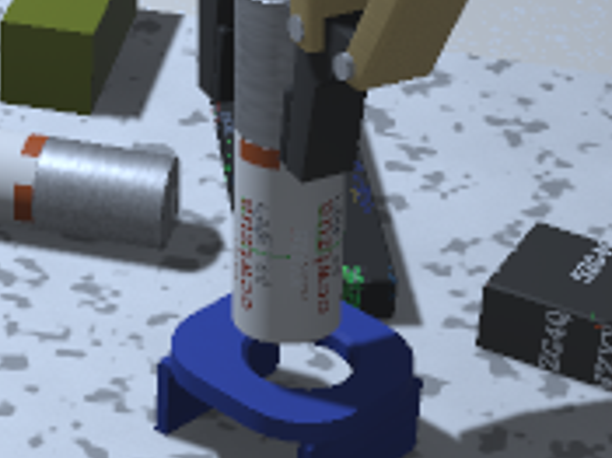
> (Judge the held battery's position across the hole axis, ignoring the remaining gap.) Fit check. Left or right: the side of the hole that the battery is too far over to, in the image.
Left
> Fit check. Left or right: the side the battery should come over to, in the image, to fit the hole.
Right
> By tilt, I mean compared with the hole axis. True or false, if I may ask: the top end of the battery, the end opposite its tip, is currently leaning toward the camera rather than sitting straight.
False
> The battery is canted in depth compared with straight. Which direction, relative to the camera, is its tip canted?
Toward the camera
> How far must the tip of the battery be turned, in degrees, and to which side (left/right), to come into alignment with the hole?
4 degrees, left
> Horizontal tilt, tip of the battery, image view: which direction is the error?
Right
